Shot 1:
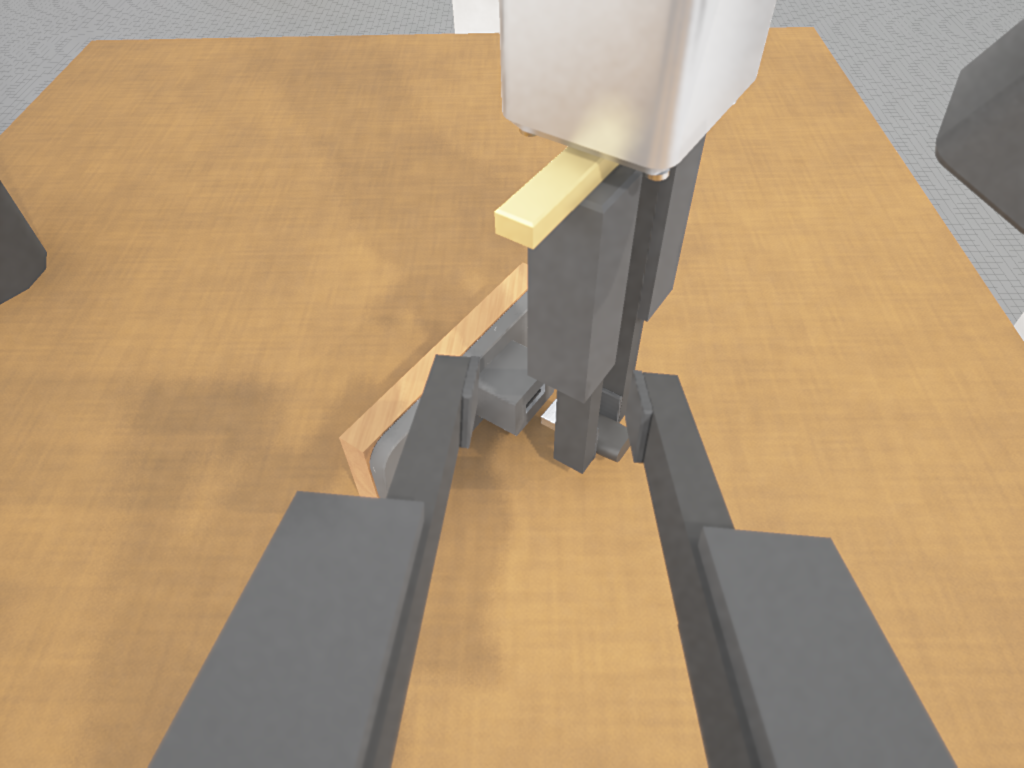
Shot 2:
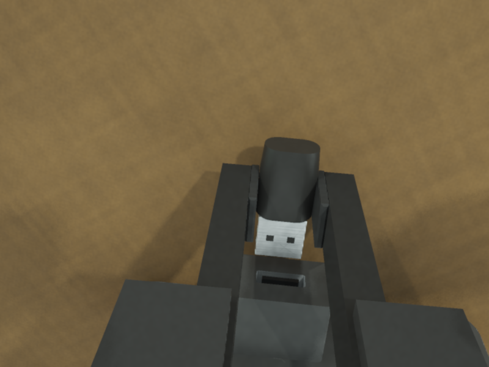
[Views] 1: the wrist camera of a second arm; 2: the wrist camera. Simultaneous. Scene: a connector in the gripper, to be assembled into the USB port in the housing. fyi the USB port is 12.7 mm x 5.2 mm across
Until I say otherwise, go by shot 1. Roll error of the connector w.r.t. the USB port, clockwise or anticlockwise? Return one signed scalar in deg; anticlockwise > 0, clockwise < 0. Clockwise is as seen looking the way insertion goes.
1
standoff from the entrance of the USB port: 5.5 mm
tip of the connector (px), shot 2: [277, 252]
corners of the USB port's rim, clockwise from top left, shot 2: [256, 270], [304, 275], [305, 287], [255, 282]
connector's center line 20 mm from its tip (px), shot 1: [598, 433]
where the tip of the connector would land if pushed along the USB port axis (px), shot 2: [275, 269]
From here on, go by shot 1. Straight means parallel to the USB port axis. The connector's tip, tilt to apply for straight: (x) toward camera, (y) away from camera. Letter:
x
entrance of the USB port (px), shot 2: [280, 278]
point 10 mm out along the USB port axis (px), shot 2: [284, 246]
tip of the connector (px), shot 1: [550, 409]
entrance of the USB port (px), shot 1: [535, 398]
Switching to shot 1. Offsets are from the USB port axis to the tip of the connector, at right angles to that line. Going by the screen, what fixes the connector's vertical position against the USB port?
Bring it higher
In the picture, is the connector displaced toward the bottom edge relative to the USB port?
Yes
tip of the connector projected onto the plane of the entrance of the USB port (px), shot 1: [537, 402]
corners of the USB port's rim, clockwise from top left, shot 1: [545, 382], [545, 391], [525, 414], [525, 405]
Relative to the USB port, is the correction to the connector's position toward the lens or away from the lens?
Toward the lens
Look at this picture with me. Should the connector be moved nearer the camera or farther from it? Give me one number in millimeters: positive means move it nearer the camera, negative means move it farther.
+4.0 mm
